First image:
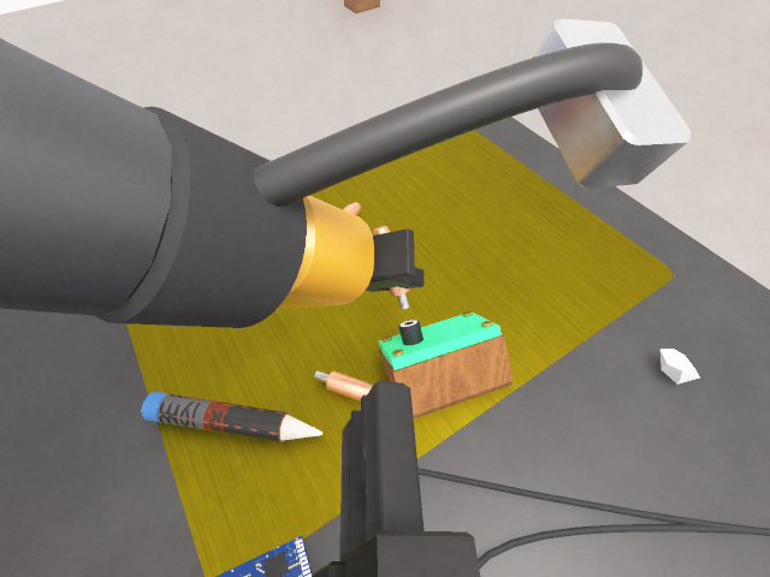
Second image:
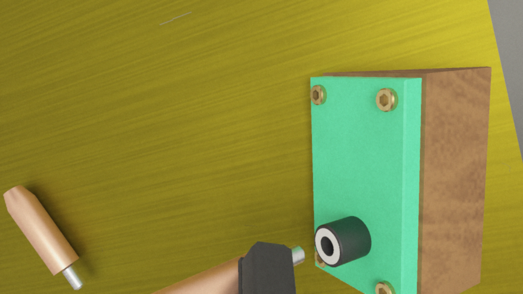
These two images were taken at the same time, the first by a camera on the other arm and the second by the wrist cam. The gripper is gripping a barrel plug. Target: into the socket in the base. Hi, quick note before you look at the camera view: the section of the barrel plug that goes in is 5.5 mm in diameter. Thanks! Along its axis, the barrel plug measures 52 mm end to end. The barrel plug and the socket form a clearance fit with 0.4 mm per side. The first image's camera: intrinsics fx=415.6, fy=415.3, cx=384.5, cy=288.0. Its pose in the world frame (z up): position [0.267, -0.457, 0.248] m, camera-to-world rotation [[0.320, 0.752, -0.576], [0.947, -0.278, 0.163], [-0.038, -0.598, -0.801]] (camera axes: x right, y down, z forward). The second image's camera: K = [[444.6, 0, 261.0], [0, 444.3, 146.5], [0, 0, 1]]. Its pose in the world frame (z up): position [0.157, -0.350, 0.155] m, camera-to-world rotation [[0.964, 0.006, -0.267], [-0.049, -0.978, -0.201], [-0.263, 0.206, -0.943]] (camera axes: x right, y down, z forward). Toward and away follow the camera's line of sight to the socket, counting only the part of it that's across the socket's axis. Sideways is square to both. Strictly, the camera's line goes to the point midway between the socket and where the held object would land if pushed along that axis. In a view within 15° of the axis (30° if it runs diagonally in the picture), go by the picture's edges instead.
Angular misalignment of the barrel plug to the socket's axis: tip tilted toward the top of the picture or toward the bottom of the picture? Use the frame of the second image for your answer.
Up
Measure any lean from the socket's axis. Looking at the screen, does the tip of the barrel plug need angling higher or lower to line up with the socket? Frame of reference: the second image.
Lower
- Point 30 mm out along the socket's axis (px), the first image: [397, 277]
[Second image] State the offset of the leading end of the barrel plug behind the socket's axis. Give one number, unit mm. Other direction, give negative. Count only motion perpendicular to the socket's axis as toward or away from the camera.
0.3
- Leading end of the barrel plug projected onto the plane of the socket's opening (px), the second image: [325, 244]
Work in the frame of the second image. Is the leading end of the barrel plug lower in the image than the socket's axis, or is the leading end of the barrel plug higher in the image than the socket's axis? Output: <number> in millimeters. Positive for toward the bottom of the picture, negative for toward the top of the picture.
-0.7
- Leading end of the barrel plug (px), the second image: [300, 252]
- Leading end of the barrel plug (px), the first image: [405, 308]
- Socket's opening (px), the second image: [327, 246]
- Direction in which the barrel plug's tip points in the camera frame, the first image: [0.30, 0.92, 0.26]
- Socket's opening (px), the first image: [408, 323]
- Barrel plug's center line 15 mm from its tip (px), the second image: [258, 271]
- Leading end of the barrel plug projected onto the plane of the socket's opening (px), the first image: [409, 322]
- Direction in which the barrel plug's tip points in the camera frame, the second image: [0.81, -0.22, 0.54]
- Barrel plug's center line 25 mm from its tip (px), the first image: [393, 270]
